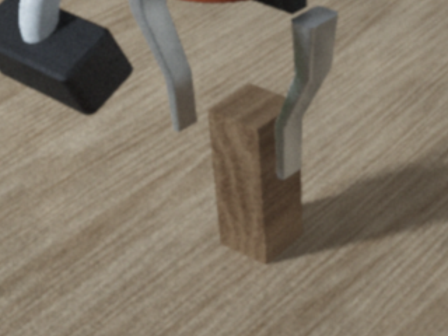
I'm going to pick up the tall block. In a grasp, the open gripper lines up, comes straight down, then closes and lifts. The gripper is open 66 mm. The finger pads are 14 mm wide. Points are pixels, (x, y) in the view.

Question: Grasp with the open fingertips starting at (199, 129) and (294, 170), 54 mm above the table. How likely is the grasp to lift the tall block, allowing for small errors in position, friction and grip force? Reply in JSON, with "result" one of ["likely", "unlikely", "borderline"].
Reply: {"result": "likely"}
